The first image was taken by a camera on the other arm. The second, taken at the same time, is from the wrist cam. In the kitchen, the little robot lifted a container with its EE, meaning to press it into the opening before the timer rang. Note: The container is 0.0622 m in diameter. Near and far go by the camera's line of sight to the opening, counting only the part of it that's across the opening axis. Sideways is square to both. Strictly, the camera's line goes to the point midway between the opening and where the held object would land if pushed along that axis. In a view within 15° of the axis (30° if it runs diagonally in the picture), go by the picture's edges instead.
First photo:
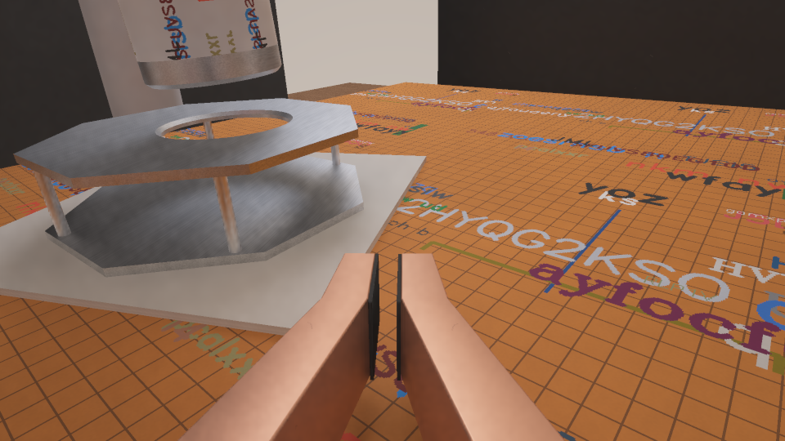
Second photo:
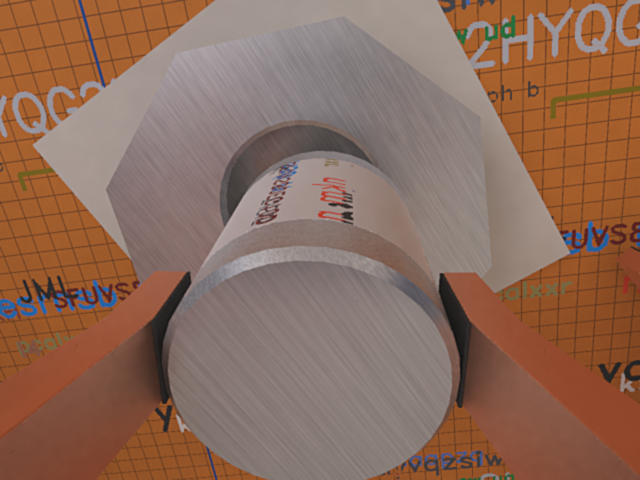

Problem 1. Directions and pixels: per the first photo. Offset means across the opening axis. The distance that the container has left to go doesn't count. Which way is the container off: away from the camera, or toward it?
toward

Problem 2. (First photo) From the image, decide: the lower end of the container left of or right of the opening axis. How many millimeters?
0 mm

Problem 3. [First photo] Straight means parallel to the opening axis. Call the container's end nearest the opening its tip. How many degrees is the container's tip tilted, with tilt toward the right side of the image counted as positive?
3°

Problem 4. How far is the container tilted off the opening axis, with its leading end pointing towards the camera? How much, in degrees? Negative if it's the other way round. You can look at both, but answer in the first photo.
0
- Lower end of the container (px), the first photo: [216, 77]
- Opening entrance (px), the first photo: [226, 122]
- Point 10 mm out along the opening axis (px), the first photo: [222, 103]
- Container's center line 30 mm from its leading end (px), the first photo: [199, 8]
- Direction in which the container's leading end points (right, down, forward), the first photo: [0.09, 0.89, 0.44]
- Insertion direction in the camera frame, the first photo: [0.04, 0.91, 0.42]
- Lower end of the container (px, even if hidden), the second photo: [323, 236]
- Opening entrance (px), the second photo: [303, 206]
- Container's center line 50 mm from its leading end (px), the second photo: [315, 314]
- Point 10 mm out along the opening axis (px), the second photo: [302, 214]
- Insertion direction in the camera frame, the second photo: [0.03, -0.35, 0.94]
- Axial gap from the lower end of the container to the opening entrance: 24 mm
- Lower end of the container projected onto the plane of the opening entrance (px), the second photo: [324, 215]
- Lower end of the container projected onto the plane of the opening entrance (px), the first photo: [226, 126]

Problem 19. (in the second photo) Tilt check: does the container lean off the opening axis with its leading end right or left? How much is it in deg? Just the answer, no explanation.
Right, 1 degree
